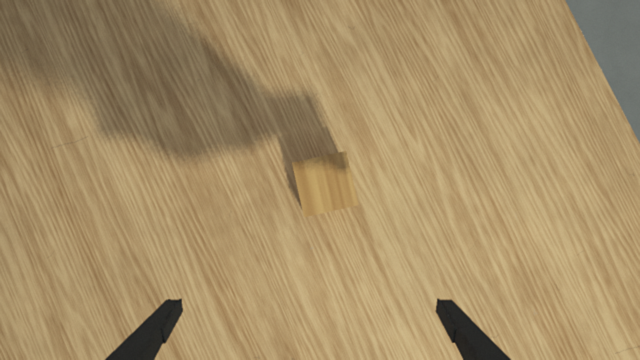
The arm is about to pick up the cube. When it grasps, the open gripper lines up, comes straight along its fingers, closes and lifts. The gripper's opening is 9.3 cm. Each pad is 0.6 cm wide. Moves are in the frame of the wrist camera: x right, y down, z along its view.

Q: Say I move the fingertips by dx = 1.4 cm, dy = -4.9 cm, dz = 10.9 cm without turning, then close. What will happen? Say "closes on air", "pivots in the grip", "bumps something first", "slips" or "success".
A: success
